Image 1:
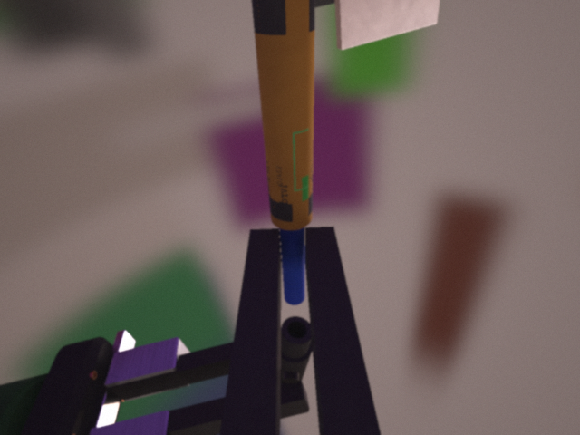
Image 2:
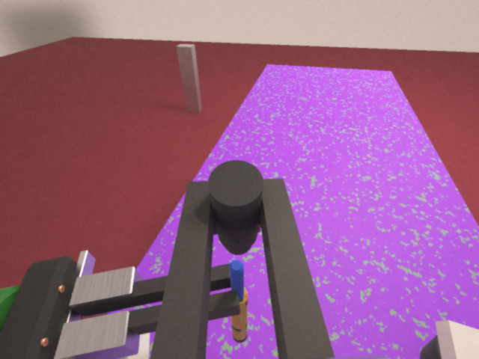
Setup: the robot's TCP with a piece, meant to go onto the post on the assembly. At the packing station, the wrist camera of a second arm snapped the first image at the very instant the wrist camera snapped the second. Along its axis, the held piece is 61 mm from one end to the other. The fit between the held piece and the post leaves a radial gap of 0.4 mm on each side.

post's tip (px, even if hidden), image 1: (294, 299)
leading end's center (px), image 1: (297, 329)
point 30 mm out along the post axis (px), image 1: (295, 335)
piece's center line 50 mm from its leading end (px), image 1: (284, 377)
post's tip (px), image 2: (236, 265)
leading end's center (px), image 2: (238, 241)
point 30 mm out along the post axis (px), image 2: (235, 240)
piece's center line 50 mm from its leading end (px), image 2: (236, 196)
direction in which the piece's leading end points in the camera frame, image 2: [0.01, 0.56, 0.83]
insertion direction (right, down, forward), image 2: [0.02, 0.71, 0.71]
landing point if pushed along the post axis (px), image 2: (238, 263)
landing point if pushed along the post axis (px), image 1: (296, 295)
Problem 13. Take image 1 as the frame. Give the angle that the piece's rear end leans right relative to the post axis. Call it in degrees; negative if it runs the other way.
-10
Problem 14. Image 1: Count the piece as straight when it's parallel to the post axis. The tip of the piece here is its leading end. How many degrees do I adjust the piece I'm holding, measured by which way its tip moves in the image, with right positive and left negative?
-10°
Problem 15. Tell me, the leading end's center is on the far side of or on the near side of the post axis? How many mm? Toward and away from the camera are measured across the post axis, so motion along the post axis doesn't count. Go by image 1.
far side, 2 mm
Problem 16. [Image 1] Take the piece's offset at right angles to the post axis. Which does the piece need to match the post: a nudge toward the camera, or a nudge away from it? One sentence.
It needs a nudge toward the camera.
